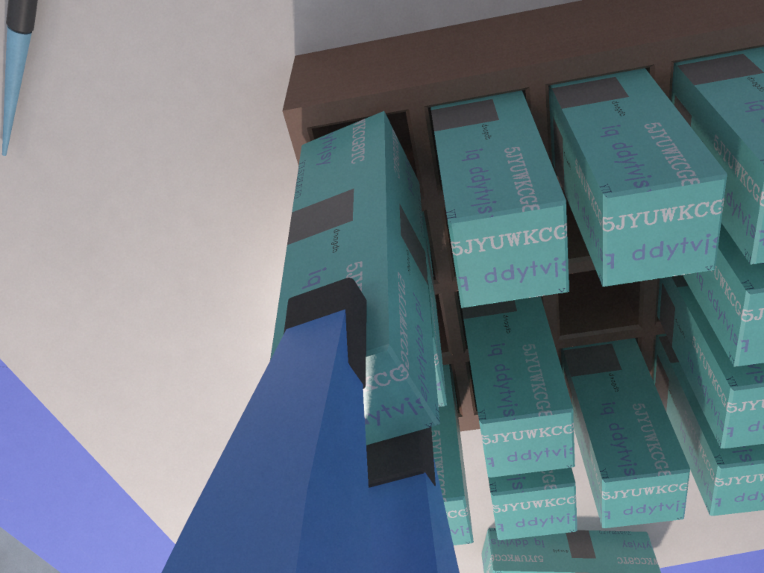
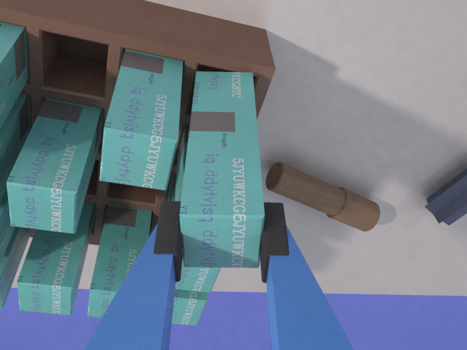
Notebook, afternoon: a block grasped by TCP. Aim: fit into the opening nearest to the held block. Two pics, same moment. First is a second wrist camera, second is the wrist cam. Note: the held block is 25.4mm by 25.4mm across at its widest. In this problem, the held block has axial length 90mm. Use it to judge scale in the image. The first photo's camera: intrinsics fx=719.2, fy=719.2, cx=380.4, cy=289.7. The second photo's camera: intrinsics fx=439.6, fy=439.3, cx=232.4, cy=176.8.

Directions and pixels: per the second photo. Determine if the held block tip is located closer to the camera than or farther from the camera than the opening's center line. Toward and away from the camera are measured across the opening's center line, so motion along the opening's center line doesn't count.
closer
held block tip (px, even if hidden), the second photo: (224, 95)
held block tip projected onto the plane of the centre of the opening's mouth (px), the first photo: (361, 161)
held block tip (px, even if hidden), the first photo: (361, 163)
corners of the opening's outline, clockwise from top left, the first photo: (311, 130), (405, 113), (420, 195), (333, 210)

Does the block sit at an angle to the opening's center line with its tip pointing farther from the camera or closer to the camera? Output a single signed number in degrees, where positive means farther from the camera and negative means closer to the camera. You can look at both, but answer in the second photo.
2

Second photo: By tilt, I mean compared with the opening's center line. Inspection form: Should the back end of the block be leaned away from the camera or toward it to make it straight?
The back end should be leaned 2° away from the camera.

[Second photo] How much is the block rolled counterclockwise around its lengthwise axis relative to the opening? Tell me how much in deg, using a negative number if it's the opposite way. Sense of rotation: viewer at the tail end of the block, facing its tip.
13
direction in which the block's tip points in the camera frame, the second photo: [-0.01, -0.66, 0.75]
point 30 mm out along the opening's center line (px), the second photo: (223, 135)
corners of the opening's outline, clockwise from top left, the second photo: (198, 65), (256, 77), (240, 124), (187, 114)
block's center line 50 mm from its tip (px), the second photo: (223, 163)
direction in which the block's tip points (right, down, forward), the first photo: [-0.01, -0.66, 0.75]
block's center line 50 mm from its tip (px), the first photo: (359, 275)
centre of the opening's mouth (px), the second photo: (220, 96)
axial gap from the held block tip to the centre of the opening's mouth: 1 mm
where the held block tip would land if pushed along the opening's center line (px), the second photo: (223, 94)
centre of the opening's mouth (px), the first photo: (367, 164)

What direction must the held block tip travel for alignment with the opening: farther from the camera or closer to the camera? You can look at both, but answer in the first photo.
farther
